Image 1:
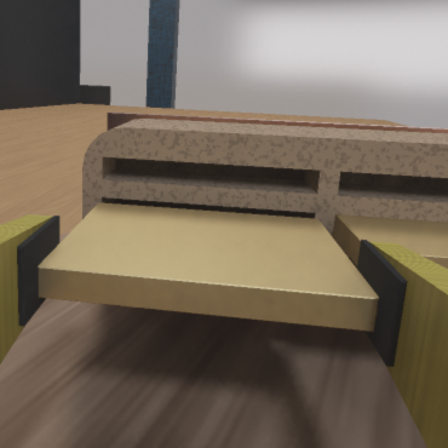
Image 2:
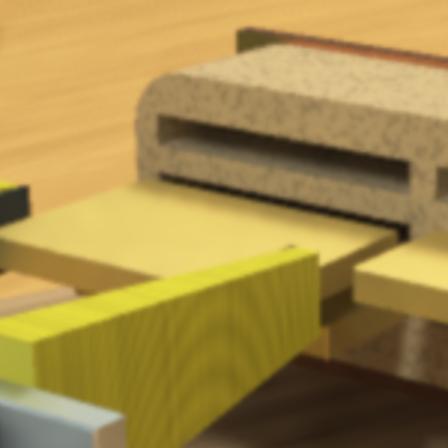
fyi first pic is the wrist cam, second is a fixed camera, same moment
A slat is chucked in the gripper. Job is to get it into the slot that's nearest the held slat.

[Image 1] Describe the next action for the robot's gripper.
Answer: It's lined up and straight, so push it straight in.
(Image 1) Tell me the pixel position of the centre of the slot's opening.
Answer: x=204, y=216
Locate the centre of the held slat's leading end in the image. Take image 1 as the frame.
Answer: x=204, y=221
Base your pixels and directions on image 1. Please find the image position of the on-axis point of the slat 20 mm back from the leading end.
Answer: x=202, y=247
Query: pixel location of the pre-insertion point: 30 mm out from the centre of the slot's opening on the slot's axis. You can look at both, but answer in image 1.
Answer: x=202, y=256
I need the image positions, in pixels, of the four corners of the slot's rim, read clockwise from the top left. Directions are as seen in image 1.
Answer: x=101, y=197, x=315, y=212, x=312, y=236, x=101, y=219
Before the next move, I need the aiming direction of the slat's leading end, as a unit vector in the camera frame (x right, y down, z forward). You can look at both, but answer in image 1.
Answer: [0.12, -0.18, 0.98]
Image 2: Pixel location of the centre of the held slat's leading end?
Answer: x=267, y=219
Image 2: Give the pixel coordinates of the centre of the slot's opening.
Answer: x=279, y=213
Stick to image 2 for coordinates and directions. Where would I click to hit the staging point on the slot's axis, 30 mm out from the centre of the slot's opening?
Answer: x=180, y=252
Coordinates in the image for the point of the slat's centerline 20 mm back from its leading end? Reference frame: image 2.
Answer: x=201, y=245
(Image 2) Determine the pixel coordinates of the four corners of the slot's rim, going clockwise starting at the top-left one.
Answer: x=158, y=171, x=410, y=223, x=410, y=258, x=160, y=203
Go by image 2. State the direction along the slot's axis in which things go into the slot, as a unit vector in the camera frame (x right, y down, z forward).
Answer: [0.52, -0.29, 0.80]
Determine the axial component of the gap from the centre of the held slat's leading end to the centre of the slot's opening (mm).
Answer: 4.1
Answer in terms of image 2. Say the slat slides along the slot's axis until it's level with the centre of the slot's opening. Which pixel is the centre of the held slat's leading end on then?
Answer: x=279, y=214
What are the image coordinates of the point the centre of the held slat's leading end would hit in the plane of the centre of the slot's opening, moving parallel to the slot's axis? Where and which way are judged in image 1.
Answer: x=204, y=216
